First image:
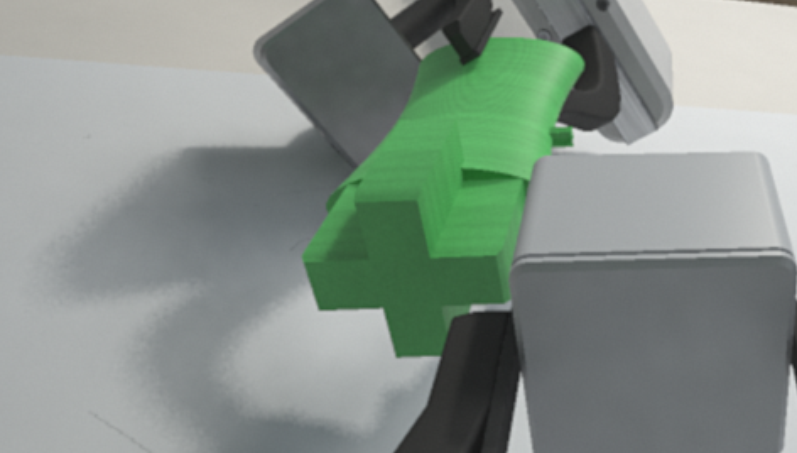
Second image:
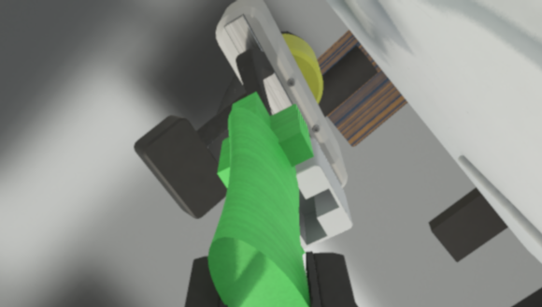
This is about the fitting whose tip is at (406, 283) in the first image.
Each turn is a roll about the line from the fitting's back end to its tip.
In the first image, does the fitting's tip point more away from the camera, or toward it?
Toward
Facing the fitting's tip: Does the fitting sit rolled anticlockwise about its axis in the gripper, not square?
No
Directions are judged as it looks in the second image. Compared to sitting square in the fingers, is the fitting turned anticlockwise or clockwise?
Anticlockwise
